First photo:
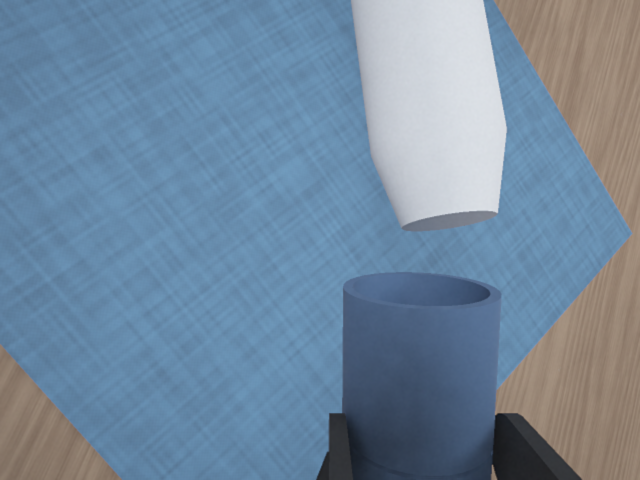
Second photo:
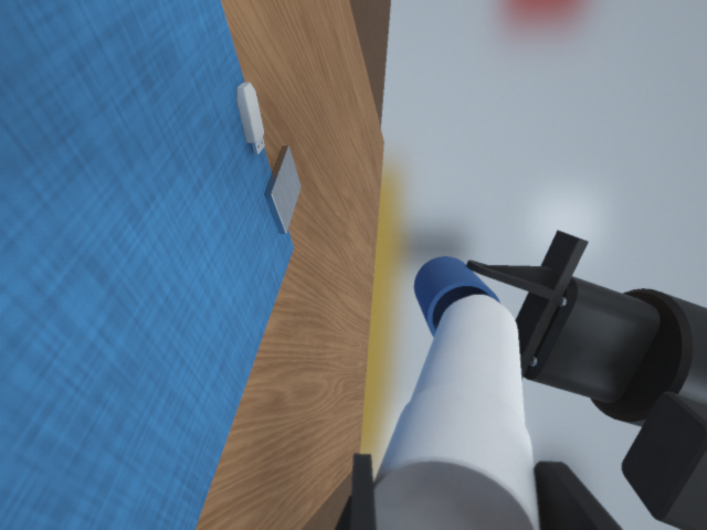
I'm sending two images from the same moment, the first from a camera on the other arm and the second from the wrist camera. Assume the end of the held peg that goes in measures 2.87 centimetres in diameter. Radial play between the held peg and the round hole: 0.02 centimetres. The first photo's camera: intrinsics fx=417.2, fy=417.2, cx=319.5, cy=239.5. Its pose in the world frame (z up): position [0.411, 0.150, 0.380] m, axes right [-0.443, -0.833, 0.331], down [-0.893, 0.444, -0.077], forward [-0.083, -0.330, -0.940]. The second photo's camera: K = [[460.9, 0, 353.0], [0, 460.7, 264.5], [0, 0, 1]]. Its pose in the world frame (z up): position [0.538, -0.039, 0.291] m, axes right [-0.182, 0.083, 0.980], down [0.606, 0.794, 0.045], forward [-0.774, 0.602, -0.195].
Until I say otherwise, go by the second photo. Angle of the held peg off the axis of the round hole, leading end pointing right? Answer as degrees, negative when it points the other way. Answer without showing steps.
17

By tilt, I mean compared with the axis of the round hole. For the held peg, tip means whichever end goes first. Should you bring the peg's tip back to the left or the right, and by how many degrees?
The left, 17°

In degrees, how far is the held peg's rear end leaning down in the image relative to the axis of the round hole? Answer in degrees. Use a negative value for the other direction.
0

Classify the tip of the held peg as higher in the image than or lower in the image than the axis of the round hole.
Higher

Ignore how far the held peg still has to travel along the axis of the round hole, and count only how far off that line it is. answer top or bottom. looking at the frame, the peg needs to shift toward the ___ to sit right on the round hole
bottom

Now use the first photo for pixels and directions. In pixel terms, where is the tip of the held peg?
(448, 221)

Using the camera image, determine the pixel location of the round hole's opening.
(419, 287)

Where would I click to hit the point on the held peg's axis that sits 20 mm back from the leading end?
(434, 133)

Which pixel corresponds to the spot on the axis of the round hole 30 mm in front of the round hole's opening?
(423, 147)

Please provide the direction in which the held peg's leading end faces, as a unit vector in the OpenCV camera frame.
[0.10, 0.98, -0.16]

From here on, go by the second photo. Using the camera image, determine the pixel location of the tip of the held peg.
(479, 317)

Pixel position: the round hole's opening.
(465, 317)

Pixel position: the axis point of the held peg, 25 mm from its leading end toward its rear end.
(476, 340)

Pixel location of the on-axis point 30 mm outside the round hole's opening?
(483, 344)

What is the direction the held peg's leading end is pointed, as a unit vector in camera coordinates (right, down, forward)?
[0.30, -0.23, 0.93]

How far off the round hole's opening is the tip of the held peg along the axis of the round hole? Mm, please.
14.4 mm

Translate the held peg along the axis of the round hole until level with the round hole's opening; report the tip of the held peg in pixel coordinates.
(471, 306)

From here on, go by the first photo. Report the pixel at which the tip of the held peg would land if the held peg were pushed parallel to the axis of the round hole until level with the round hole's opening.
(445, 287)

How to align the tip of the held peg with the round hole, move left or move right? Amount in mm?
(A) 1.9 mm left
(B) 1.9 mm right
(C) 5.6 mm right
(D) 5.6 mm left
D

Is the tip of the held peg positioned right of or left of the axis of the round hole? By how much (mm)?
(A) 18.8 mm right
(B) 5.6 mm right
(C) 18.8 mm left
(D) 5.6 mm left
B
